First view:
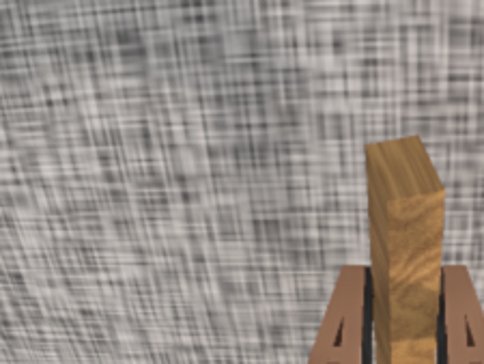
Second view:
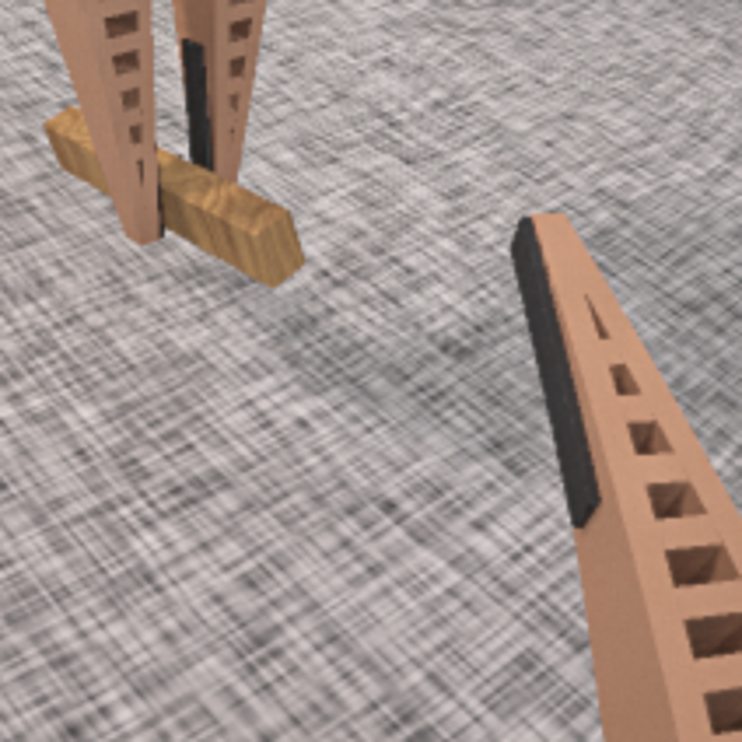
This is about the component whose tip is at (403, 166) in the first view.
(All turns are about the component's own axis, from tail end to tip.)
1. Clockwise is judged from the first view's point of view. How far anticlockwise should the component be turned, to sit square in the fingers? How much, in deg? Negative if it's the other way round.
-16.5

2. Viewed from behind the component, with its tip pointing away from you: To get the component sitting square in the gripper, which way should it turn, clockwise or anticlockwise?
Anticlockwise

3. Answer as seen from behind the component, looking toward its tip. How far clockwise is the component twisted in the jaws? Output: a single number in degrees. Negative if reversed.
16.5
